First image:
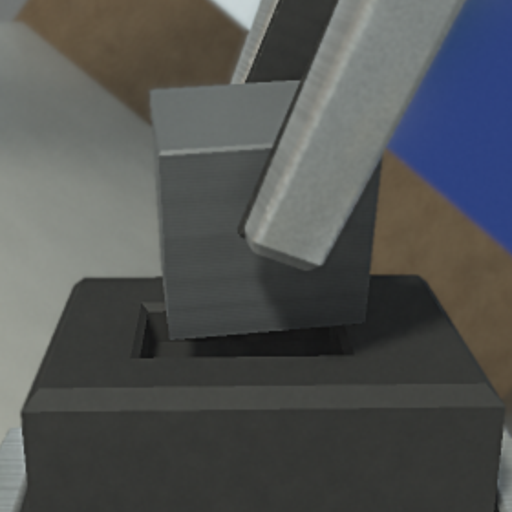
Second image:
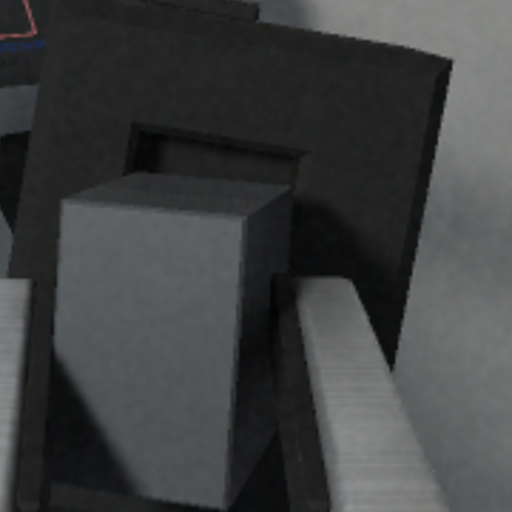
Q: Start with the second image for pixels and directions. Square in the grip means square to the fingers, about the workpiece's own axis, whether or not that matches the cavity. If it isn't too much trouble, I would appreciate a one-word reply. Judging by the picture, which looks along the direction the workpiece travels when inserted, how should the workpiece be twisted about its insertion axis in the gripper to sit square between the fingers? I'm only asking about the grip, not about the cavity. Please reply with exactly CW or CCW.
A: CCW
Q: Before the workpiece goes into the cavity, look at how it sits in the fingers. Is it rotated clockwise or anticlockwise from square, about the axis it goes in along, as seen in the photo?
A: It's rotated clockwise from square.
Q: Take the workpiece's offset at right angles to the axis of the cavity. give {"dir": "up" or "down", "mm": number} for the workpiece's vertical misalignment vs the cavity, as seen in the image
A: {"dir": "down", "mm": 2}
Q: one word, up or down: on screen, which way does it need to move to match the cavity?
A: up
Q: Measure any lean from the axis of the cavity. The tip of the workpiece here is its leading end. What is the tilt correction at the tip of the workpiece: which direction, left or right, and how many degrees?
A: Left, 17°
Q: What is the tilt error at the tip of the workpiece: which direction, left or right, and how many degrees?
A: Right, 17°
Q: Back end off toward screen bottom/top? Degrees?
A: Toward screen top, 3°
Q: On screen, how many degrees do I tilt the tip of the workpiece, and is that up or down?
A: 3°, up
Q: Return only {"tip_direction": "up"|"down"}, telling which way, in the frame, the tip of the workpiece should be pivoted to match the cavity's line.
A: {"tip_direction": "up"}
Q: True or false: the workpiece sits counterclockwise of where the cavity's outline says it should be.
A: True.
